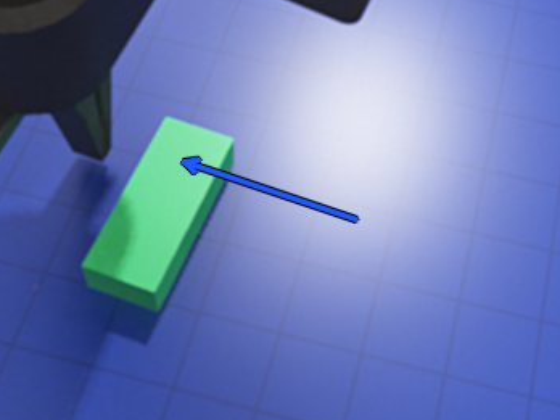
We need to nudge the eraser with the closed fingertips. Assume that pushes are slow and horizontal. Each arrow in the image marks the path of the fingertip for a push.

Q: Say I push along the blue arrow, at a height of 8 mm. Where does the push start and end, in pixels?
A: From (355, 219) to (184, 161)

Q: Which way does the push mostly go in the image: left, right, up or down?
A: left

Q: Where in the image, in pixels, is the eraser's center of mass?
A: (162, 210)

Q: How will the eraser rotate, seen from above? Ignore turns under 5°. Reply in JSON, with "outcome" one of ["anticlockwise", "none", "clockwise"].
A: {"outcome": "anticlockwise"}
